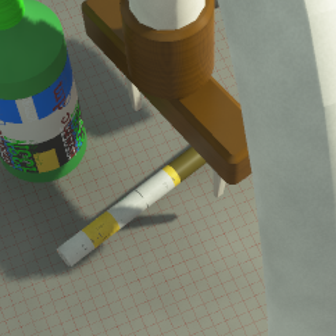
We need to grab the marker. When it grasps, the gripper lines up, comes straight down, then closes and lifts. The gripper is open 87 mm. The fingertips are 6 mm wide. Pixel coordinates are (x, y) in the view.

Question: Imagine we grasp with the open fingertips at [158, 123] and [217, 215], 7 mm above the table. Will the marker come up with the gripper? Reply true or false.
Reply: true
